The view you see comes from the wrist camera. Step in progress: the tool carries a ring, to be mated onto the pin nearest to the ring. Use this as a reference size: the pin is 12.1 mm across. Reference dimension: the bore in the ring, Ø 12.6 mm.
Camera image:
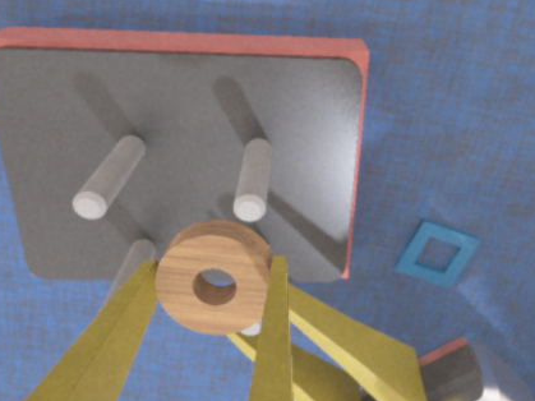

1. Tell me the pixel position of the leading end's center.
(220, 268)

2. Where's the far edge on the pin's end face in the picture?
(247, 220)

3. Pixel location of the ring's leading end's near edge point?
(229, 220)

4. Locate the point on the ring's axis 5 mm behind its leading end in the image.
(216, 279)

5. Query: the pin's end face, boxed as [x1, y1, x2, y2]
[237, 201, 260, 220]

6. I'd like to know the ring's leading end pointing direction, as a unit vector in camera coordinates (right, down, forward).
[0.01, -0.29, 0.96]

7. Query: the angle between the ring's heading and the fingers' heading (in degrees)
0°

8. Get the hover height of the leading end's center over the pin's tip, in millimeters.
33.6 mm

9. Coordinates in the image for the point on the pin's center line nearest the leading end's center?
(238, 277)

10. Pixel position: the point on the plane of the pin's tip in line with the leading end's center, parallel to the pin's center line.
(234, 203)

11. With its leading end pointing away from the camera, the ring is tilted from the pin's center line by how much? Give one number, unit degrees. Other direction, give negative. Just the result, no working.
4

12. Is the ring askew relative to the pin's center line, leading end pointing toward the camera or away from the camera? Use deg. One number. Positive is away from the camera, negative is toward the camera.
4

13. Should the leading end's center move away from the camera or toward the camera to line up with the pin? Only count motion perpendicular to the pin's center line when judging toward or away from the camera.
away

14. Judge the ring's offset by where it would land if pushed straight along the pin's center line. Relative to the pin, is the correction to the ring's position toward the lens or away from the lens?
Away from the lens

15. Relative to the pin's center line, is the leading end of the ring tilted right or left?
right

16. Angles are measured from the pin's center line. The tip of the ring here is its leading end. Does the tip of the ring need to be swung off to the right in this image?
No.
